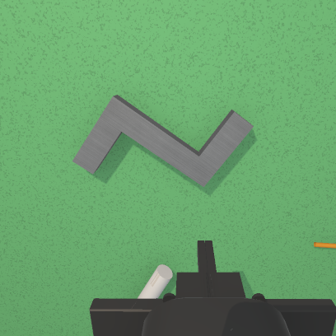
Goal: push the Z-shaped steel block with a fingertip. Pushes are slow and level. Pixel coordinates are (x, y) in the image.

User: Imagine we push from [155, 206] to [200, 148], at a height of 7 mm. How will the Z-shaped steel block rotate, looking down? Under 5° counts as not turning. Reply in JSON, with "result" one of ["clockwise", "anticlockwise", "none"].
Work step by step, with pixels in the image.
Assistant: In the image, it goes mostly up.
The center of mass is at [161, 142].
The push's line passes right of the center of mass.
Pushing up, right of the center of mass, turns it counterclockwise.
Answer: {"result": "anticlockwise"}
